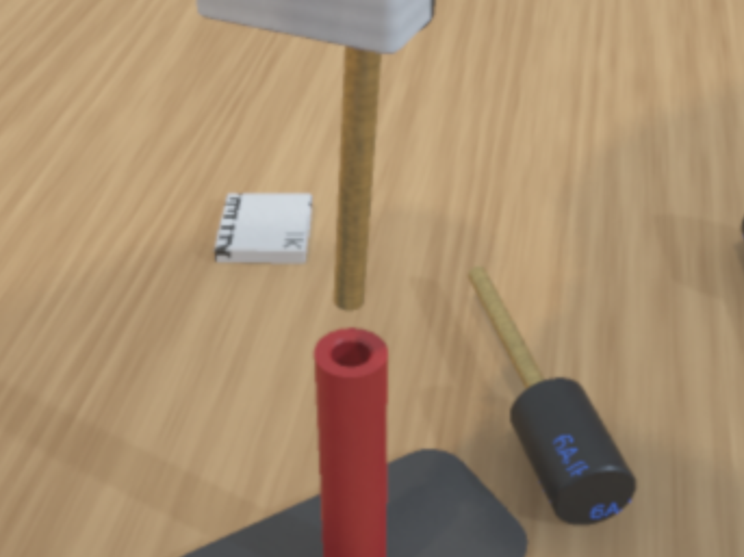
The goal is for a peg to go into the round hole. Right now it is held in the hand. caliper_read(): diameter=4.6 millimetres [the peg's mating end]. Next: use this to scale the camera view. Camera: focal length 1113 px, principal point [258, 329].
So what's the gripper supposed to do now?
Swing the peg's upper end 3° left, pivoting on its tip. Move the peg 1 mm farther from the camera. Then slide it straight in.
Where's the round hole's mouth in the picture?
[350, 351]
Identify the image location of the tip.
[348, 300]
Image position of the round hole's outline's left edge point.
[330, 352]
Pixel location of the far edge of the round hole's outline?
[350, 338]
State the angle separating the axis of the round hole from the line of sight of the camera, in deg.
48°
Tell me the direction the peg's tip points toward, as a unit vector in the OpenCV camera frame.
[0.01, 0.74, 0.67]
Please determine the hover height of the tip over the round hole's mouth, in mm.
11 mm
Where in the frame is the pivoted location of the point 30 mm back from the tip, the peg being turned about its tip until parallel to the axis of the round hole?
[345, 118]
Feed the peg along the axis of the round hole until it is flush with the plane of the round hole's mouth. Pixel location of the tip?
[349, 356]
